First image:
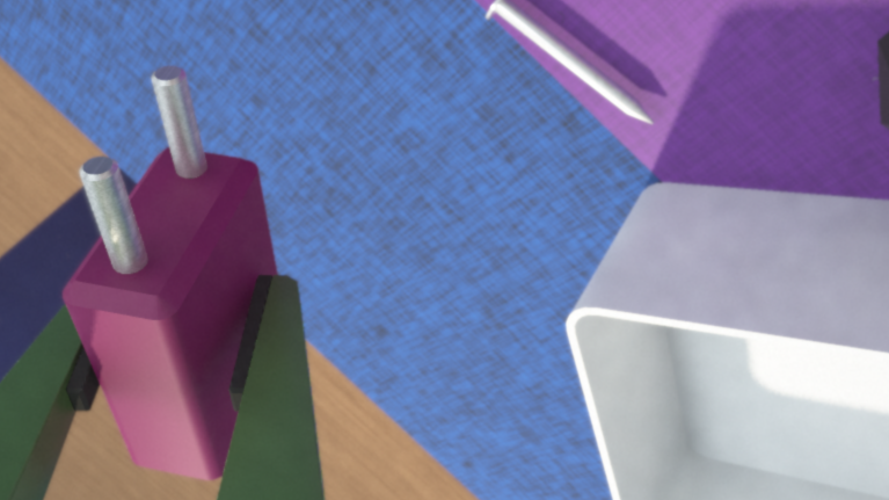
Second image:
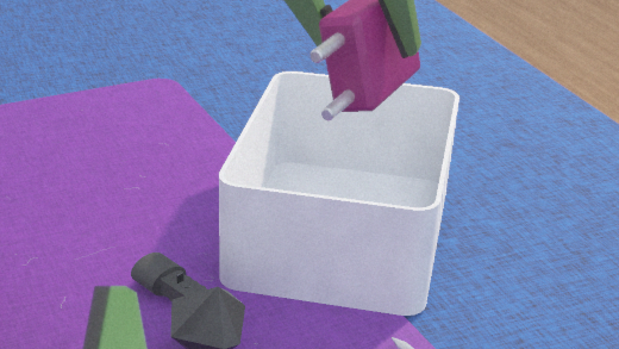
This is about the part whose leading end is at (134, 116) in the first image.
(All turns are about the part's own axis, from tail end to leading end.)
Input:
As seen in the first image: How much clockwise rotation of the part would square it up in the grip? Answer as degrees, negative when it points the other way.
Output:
-13
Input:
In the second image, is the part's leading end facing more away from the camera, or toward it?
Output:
toward
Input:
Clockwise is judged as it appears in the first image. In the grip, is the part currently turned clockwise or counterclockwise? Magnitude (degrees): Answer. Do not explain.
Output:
13° clockwise
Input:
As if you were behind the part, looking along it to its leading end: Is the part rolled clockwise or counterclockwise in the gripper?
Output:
counterclockwise
